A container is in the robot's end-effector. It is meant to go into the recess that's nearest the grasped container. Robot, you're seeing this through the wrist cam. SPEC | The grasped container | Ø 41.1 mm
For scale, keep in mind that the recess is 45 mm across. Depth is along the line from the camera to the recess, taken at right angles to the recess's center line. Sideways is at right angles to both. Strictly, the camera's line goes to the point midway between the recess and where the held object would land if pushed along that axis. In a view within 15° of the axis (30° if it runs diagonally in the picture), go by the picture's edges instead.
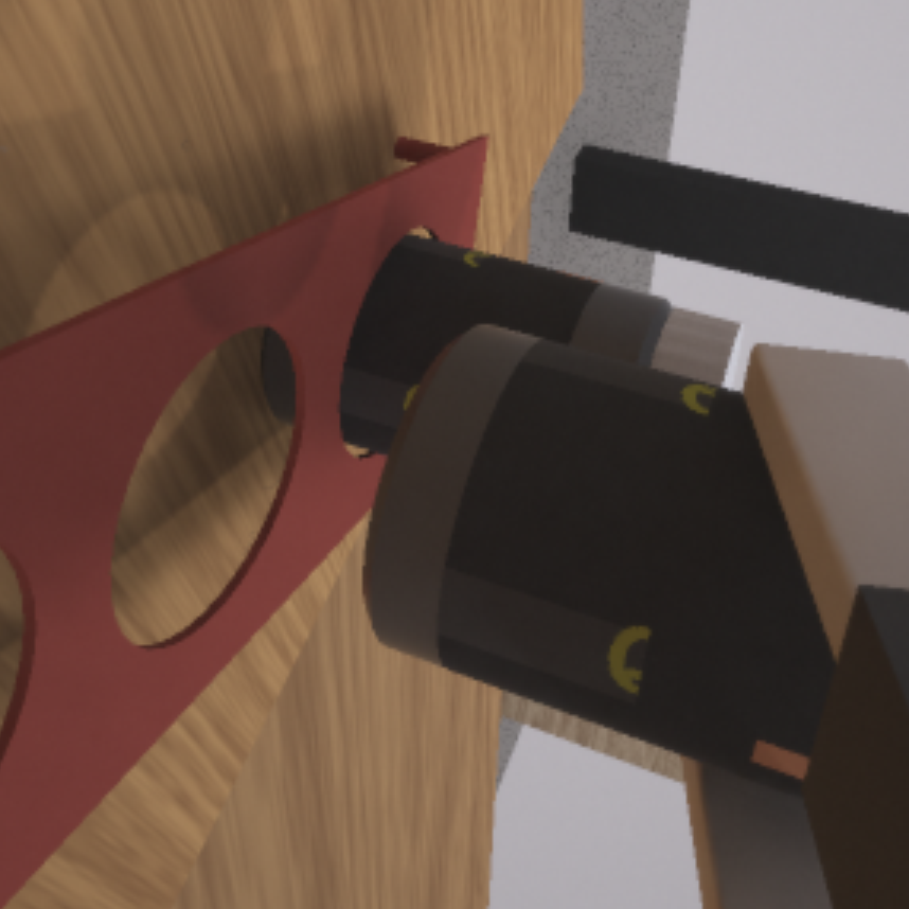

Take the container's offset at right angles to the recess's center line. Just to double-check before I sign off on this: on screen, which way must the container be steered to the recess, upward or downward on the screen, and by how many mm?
Downward, 9.1 mm
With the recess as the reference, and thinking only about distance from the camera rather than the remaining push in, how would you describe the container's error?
Closer to the camera than the target
